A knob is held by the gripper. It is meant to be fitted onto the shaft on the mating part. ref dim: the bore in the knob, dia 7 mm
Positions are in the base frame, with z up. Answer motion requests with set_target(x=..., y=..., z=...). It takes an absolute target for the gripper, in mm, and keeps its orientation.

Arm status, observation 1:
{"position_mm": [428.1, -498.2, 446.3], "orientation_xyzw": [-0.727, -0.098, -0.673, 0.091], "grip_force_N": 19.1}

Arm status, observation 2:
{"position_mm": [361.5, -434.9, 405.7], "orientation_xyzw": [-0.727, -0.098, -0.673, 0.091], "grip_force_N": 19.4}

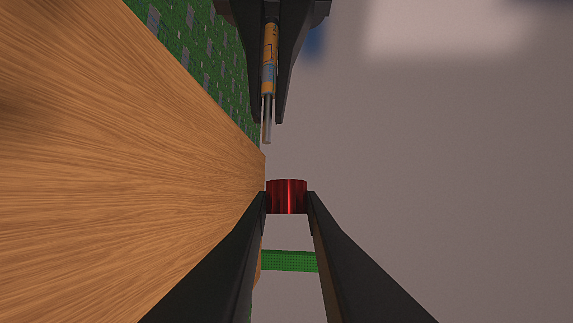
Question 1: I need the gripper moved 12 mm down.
set_target(x=361.5, y=-434.9, z=393.7)
